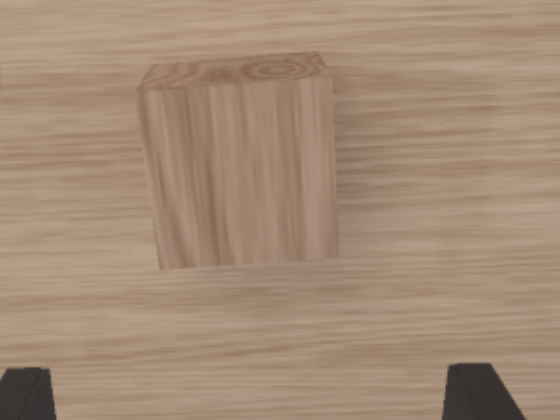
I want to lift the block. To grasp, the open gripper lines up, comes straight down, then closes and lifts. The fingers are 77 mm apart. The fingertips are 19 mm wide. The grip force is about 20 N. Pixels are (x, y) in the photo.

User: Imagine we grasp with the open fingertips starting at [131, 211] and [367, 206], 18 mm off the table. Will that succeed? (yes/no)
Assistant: yes
